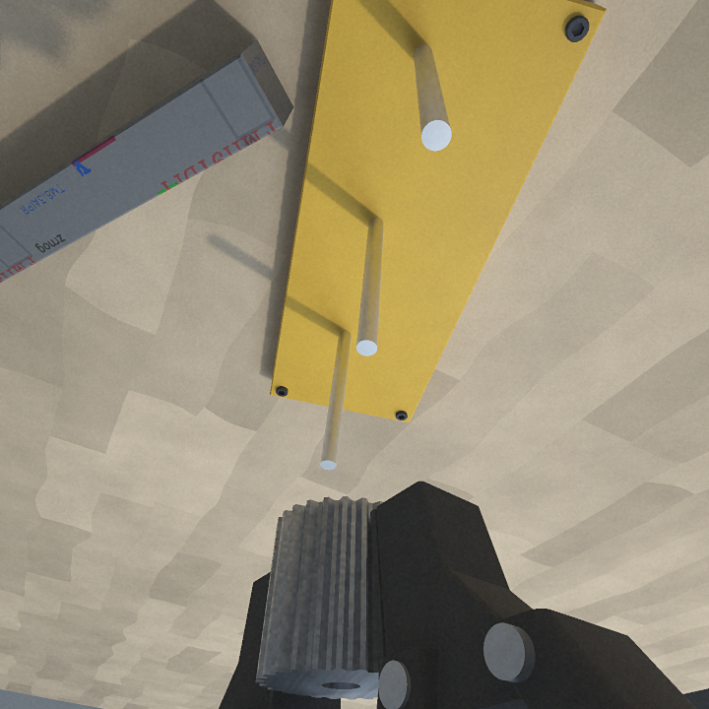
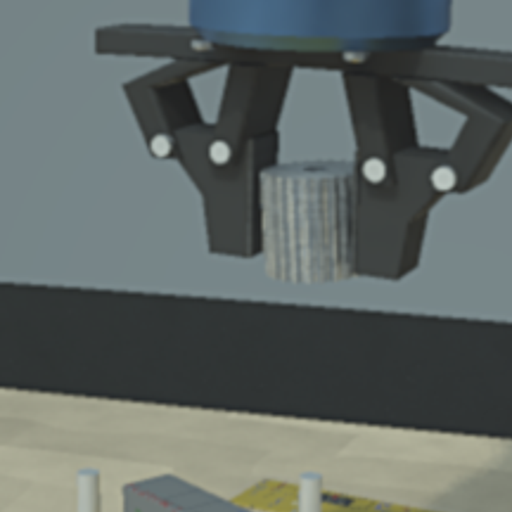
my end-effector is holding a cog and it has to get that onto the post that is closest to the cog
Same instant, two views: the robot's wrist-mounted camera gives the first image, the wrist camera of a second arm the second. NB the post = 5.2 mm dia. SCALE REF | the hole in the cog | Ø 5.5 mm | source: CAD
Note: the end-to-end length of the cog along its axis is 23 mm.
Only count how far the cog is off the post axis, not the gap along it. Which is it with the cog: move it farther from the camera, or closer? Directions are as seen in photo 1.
Move it farther from the camera, 0.9 mm.
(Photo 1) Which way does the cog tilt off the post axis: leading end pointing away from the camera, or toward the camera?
toward
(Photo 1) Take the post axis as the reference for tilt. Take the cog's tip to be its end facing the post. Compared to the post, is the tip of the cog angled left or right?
Left.
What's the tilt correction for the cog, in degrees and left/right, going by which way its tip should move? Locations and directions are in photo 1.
3° right
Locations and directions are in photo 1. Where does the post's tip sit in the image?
x=366, y=348
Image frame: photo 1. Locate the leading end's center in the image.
x=346, y=528
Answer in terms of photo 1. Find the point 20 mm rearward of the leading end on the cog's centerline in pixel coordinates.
x=341, y=663
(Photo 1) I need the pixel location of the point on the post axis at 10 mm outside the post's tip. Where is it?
x=364, y=376
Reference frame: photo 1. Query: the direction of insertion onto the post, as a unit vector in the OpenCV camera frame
[0.07, -0.67, 0.74]
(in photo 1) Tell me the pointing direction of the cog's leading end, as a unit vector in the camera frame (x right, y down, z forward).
[0.02, -0.73, 0.68]
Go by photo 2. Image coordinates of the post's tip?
x=310, y=475
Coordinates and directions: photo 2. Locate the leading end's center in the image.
x=319, y=269
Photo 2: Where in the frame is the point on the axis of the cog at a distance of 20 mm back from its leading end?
x=315, y=181
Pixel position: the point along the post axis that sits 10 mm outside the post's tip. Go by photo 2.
x=311, y=434
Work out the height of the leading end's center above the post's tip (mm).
48.1 mm
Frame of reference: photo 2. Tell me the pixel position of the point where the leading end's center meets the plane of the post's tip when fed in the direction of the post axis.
x=313, y=474
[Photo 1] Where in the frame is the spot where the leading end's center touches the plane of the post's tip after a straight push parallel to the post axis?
x=362, y=345
